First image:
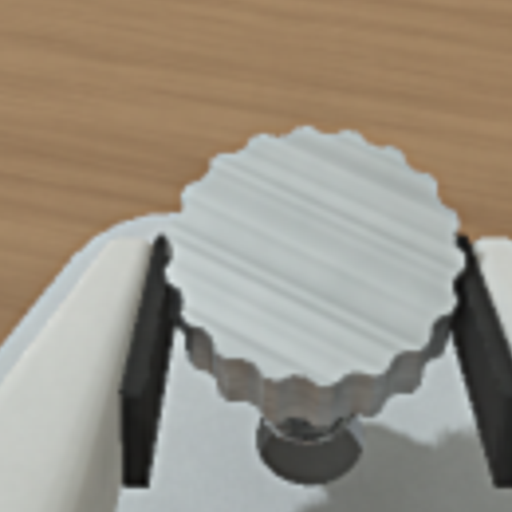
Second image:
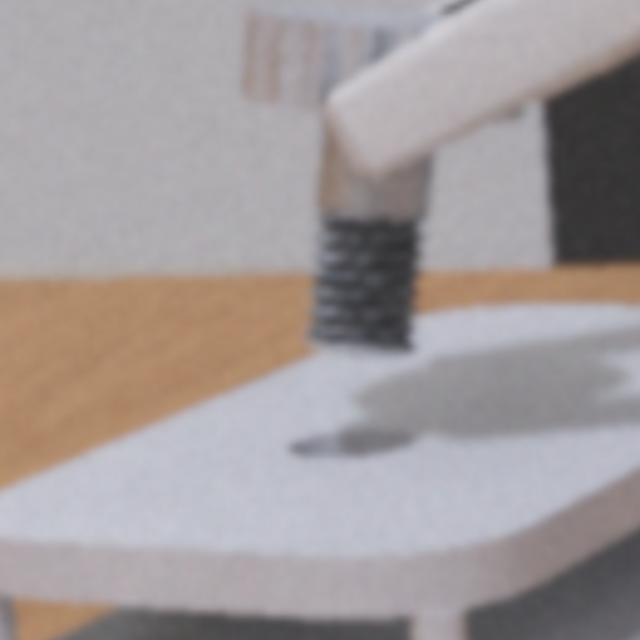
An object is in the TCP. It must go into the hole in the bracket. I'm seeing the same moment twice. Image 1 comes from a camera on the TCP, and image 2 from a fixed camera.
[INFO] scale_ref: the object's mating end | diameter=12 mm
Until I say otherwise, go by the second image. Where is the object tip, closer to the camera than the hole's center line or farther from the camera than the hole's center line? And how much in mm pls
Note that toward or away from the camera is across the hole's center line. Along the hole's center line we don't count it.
0 mm
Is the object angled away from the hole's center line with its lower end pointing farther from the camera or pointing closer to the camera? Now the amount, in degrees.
Closer, 2.6°
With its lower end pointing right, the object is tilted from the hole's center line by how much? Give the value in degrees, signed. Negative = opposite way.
-9.5
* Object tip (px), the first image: (307, 399)
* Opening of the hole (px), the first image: (310, 436)
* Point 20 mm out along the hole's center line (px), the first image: (304, 336)
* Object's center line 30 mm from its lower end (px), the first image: (313, 267)
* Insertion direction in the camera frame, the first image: [0.05, 0.75, 0.65]
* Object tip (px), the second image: (359, 348)
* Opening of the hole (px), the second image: (352, 444)
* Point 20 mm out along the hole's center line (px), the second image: (337, 253)
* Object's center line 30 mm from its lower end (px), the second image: (386, 56)
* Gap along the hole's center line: 10 mm
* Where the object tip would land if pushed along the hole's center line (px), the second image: (366, 443)
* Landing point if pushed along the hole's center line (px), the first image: (310, 446)
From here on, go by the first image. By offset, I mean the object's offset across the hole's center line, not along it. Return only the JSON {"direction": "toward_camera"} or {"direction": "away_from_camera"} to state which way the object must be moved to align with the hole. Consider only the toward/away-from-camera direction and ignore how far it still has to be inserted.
{"direction": "away_from_camera"}
